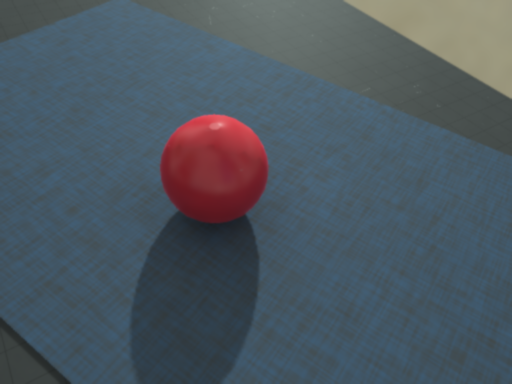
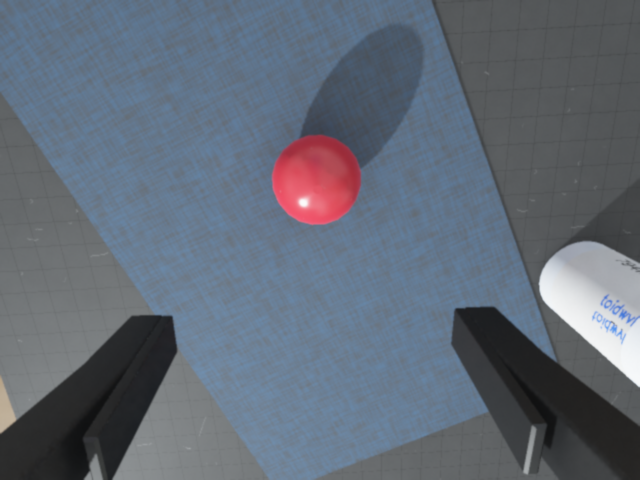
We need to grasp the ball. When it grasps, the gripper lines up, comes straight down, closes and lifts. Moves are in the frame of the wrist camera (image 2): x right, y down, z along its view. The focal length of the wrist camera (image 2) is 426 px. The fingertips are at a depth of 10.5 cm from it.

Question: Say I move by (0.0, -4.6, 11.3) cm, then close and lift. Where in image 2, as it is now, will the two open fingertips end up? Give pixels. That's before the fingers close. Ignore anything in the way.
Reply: (250, 194) and (383, 191)

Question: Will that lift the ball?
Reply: No.

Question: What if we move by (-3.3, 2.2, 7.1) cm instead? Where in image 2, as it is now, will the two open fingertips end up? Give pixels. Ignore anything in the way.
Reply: (155, 348) and (320, 344)

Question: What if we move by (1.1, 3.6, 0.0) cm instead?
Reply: (221, 478) and (497, 469)

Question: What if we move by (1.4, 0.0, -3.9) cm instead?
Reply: (176, 389) and (618, 377)

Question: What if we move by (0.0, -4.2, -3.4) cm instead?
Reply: (105, 125) and (515, 118)

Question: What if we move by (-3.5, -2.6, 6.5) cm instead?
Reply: (143, 231) and (315, 227)

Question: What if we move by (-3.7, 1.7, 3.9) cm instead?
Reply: (106, 357) and (307, 351)

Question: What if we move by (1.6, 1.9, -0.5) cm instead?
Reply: (237, 420) and (527, 412)

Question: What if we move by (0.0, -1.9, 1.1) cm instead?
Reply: (189, 255) and (439, 249)
